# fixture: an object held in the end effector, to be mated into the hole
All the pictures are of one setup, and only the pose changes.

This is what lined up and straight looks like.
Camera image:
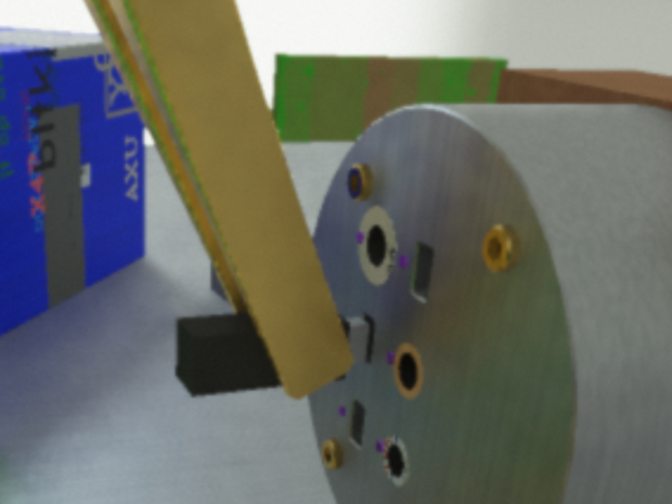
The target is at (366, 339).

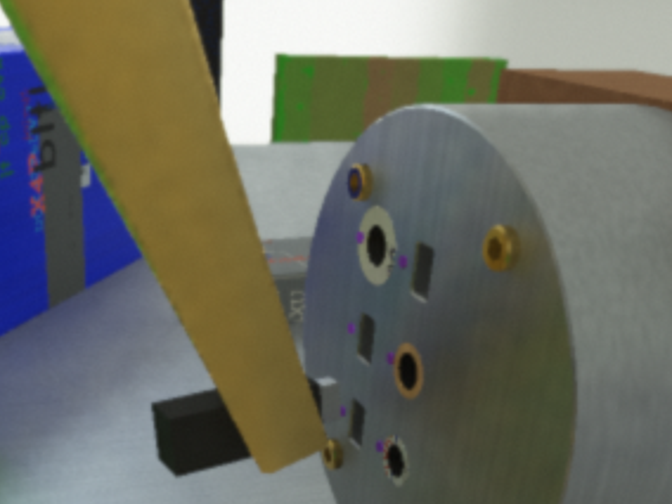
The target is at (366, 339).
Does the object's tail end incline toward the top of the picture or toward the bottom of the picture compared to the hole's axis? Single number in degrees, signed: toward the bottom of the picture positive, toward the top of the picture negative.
6
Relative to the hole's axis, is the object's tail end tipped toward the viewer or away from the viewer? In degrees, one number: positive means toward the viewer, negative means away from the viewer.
2
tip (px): (335, 397)

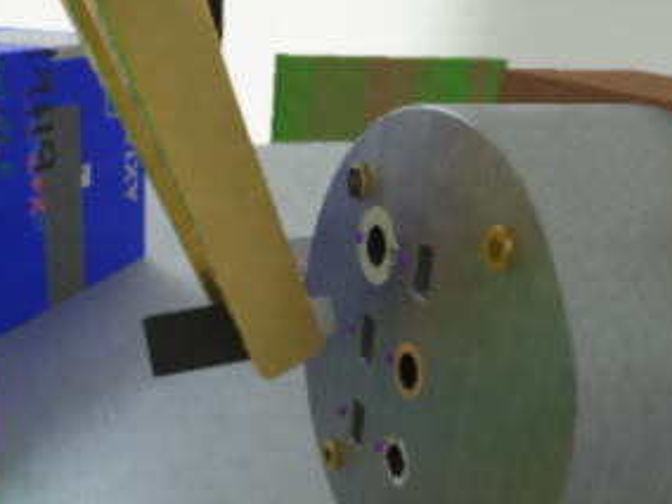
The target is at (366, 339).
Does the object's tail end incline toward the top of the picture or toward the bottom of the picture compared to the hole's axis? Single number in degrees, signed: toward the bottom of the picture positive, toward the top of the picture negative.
5
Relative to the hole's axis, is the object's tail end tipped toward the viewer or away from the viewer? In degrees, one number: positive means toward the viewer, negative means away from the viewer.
-6
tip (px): (330, 315)

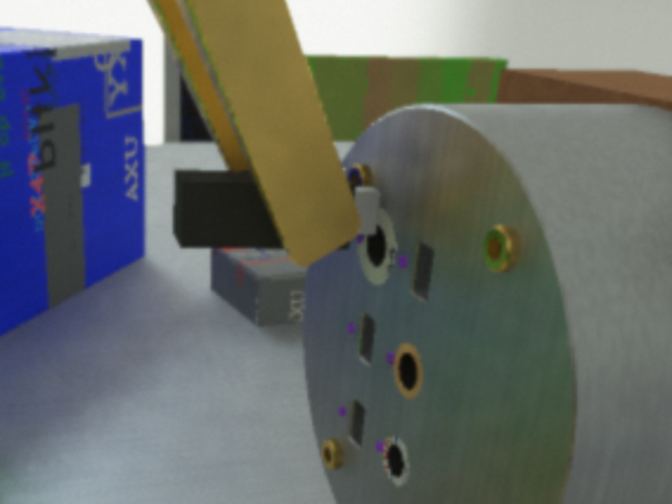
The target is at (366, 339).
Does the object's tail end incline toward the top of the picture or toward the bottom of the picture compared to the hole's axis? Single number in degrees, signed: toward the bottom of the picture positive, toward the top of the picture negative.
-4
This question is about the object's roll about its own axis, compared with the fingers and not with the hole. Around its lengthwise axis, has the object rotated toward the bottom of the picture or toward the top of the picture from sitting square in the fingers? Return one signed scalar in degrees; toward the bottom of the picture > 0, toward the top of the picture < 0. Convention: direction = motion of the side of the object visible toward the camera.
0
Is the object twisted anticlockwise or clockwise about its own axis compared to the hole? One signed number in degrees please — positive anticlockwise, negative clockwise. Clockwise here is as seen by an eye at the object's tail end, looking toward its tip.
0
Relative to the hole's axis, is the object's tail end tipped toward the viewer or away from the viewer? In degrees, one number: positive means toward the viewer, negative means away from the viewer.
-8
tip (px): (374, 211)

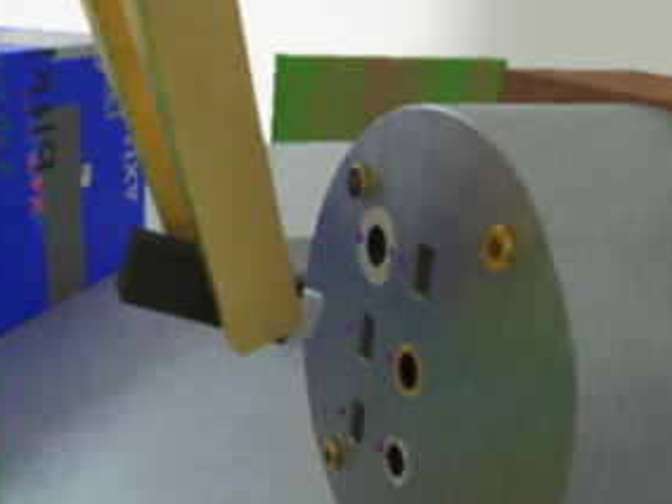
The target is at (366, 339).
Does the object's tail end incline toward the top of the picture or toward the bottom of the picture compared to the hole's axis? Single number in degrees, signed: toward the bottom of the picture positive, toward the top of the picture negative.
-19
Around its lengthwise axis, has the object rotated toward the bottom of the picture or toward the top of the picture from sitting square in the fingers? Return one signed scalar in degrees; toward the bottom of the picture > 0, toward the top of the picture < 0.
2
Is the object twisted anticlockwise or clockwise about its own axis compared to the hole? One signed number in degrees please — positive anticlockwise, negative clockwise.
1
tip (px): (315, 315)

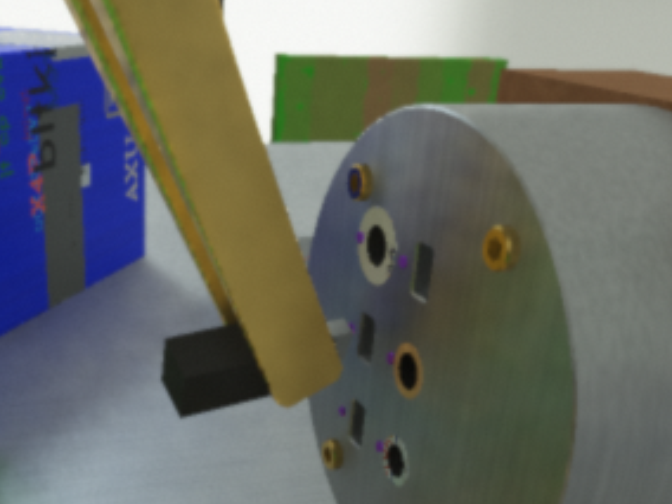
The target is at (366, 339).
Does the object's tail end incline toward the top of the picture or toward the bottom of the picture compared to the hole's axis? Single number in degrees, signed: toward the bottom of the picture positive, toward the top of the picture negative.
7
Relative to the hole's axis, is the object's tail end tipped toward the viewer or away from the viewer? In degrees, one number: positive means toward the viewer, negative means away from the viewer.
1
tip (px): (344, 338)

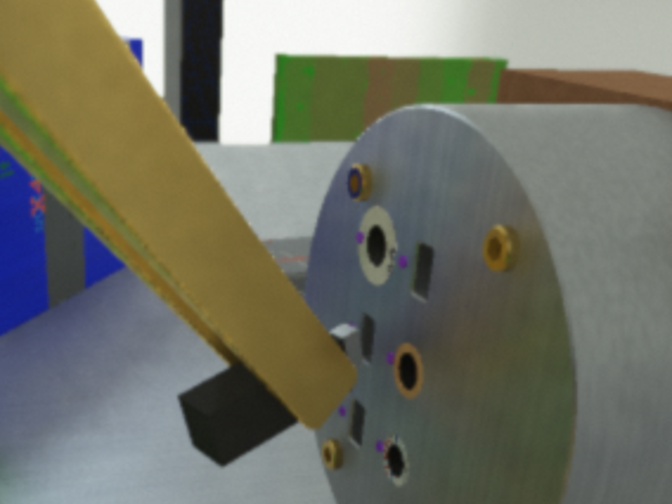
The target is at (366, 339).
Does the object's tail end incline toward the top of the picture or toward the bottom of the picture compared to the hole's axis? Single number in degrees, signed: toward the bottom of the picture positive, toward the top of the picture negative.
21
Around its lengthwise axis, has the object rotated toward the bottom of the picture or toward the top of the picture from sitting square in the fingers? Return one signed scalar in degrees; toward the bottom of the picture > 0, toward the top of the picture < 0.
0
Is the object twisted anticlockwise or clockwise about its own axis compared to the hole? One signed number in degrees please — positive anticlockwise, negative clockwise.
0
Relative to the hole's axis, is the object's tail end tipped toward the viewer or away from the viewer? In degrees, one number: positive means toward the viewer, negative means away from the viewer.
6
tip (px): (354, 343)
